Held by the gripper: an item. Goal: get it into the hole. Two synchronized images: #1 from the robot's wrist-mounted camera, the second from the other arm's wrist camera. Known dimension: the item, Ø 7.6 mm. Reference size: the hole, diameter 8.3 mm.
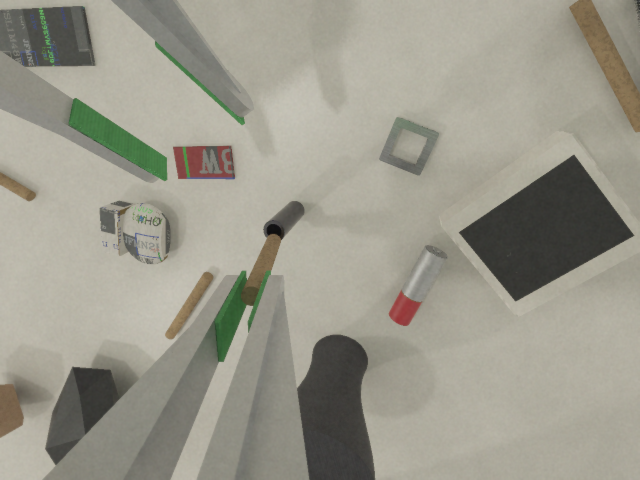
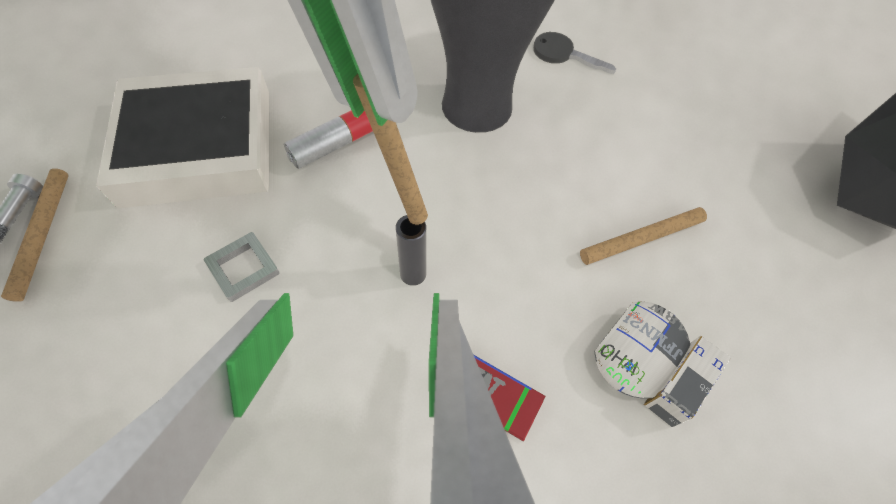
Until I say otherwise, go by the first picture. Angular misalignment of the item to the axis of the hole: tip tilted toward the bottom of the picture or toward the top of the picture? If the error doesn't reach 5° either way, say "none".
none
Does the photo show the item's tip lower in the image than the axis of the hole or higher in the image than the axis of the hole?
Lower
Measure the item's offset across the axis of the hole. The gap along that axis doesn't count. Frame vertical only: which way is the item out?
Toward the bottom
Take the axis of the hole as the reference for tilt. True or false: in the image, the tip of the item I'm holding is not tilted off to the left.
False
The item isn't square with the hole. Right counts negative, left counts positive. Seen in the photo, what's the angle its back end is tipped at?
-12°
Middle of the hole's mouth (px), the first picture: [273, 231]
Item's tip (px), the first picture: [273, 241]
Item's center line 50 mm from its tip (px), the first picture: [258, 278]
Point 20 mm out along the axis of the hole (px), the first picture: [260, 245]
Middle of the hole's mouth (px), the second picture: [410, 226]
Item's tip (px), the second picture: [418, 216]
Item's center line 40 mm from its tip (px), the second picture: [390, 143]
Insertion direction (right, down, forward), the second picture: [-0.04, 0.49, 0.87]
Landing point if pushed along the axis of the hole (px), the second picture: [418, 217]
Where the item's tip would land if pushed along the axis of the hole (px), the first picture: [274, 240]
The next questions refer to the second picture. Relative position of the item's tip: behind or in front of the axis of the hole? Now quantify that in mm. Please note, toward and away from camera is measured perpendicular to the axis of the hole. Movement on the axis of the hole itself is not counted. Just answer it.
Behind, 4.0 mm
